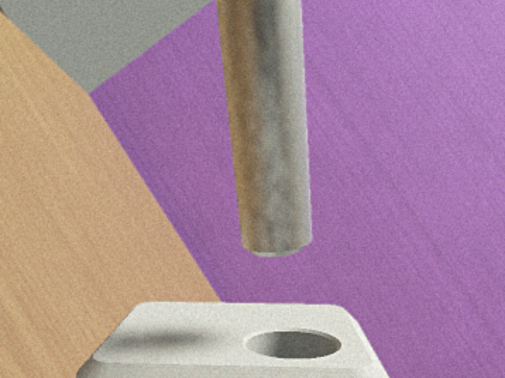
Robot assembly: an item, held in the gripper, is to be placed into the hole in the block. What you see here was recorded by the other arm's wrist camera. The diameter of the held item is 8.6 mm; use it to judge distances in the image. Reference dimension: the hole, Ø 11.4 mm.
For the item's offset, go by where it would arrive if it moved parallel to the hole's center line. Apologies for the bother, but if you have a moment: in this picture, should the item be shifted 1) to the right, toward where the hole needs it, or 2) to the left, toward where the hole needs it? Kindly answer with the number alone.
1

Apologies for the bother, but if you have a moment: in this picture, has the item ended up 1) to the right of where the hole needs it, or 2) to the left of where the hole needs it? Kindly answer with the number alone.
2

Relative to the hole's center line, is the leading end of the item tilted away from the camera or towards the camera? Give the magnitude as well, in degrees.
11° away

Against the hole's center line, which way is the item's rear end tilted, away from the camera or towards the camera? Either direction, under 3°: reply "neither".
towards

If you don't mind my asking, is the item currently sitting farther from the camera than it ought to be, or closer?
farther
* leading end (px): (277, 247)
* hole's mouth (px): (291, 342)
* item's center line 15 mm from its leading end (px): (267, 118)
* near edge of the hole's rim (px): (291, 357)
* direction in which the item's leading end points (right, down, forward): [0.11, 0.89, 0.44]
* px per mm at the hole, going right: 8.1
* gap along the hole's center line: 11 mm
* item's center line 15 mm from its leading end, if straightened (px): (280, 117)
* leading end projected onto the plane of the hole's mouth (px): (275, 335)
